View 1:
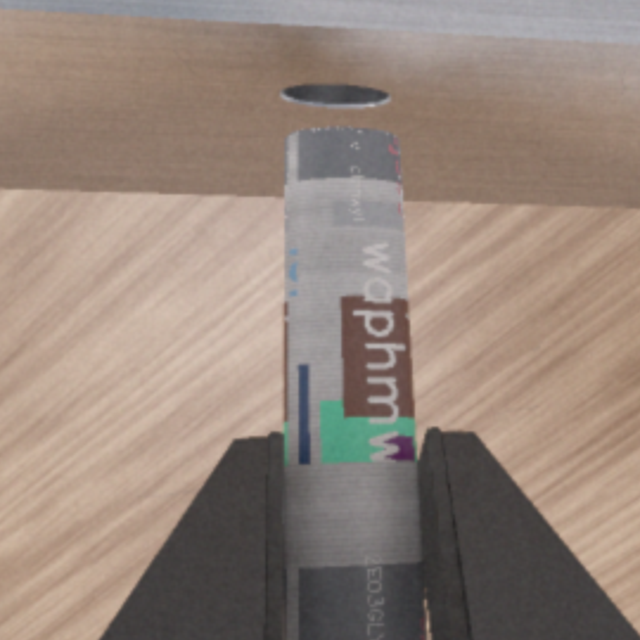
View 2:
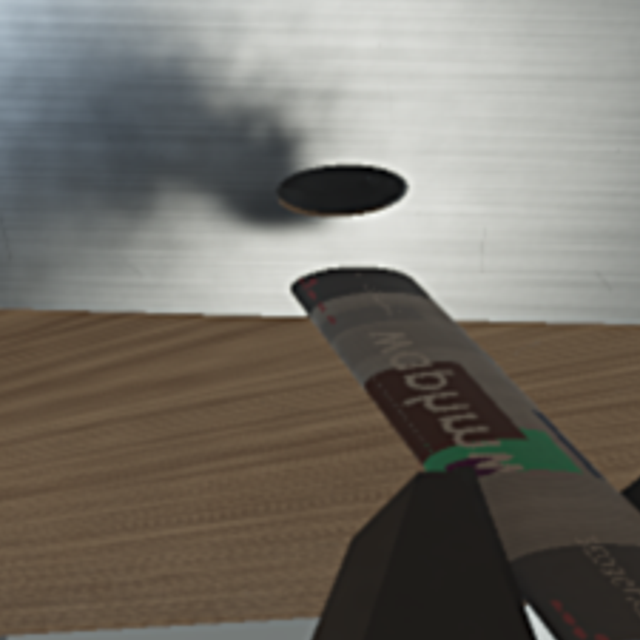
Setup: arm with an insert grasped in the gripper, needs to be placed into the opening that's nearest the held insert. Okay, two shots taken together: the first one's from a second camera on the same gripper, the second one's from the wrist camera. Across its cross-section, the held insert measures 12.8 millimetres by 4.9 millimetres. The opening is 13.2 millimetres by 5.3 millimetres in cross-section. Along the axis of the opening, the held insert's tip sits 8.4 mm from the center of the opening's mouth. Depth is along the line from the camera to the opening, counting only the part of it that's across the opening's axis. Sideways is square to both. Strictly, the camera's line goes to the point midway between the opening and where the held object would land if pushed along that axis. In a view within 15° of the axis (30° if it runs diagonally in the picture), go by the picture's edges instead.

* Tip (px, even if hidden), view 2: (350, 284)
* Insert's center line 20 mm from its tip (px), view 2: (441, 389)
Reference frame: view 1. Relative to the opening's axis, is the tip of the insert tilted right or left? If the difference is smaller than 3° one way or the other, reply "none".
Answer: none
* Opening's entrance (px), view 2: (342, 191)
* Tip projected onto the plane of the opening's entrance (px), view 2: (317, 247)
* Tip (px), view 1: (342, 134)
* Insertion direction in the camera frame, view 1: [-0.02, -0.92, 0.39]
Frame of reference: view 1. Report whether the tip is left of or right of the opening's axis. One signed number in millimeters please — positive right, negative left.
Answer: +0.8
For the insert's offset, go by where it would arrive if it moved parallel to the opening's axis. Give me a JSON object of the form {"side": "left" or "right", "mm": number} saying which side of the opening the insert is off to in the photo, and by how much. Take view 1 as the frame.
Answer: {"side": "right", "mm": 0.8}
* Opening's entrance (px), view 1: (335, 96)
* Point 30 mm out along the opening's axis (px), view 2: (493, 335)
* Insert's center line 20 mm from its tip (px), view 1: (346, 309)
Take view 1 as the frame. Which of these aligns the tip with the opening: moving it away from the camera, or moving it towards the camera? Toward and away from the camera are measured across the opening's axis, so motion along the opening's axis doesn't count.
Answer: Away
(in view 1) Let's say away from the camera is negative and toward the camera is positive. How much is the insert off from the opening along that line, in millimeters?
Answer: +6.4 mm
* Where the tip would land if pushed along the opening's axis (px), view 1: (342, 68)
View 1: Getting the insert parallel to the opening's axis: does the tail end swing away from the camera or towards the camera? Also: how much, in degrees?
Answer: 0°
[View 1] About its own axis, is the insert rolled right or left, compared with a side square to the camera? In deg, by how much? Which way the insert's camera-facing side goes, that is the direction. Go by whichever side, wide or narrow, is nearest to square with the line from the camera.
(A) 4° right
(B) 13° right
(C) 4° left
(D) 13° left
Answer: A
